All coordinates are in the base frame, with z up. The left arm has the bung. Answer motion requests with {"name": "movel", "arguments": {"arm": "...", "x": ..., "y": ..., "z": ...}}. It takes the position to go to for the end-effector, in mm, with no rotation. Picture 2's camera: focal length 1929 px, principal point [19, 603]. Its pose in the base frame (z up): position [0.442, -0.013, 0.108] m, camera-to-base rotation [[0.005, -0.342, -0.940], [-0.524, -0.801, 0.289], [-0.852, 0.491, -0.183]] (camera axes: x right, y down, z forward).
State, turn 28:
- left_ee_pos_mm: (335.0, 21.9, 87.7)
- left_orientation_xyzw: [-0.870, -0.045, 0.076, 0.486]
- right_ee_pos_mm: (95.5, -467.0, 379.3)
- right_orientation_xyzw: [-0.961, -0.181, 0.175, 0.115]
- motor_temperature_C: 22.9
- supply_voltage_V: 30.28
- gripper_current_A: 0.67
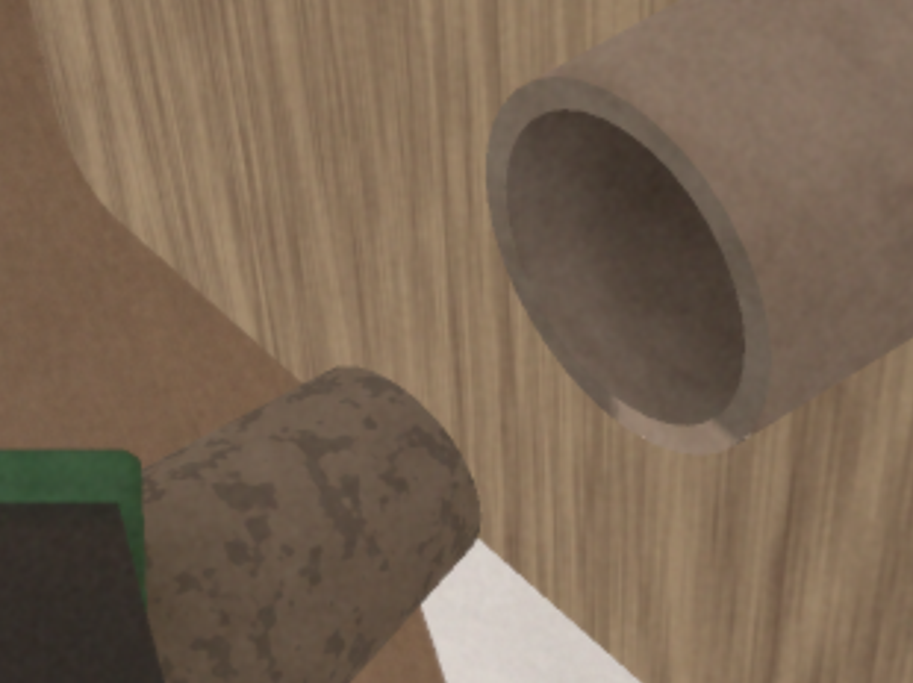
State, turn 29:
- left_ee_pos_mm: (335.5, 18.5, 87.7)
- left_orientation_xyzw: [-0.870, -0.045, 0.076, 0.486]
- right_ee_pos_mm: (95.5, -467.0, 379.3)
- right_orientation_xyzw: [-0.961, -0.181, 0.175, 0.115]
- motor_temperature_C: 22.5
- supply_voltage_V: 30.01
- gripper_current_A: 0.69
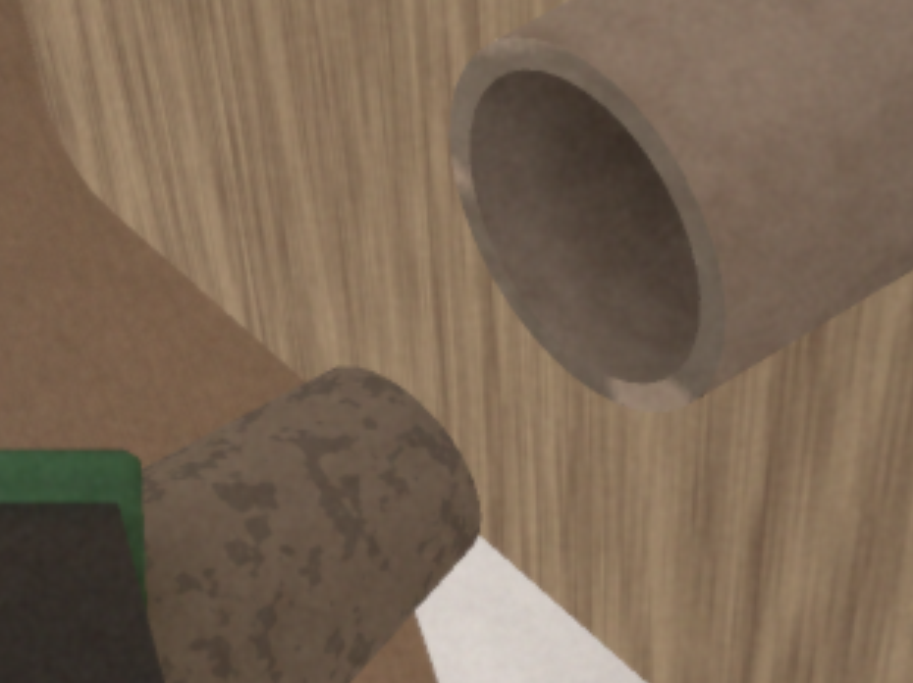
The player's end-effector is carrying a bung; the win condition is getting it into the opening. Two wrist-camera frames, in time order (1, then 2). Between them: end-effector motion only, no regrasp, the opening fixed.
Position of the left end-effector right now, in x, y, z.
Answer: (335.5, 18.5, 87.7)

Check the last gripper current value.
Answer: 0.69 A

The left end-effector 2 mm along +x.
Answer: {"name": "movel", "arguments": {"arm": "left", "x": 337.5, "y": 18.5, "z": 87.7}}

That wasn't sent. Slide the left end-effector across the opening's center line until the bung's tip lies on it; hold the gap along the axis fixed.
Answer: {"name": "movel", "arguments": {"arm": "left", "x": 351.4, "y": 20.4, "z": 87.7}}
